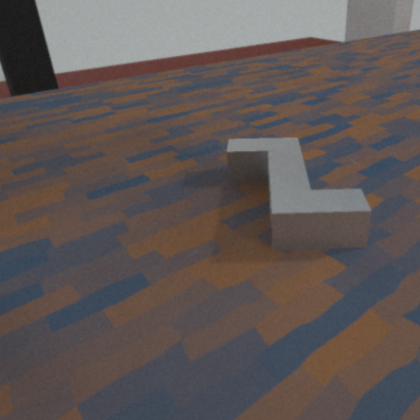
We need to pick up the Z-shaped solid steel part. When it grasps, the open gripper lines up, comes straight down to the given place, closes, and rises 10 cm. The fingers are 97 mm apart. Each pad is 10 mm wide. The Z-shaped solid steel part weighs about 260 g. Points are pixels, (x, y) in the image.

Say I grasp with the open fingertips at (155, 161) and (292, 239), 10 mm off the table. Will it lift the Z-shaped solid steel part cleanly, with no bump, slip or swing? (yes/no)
no
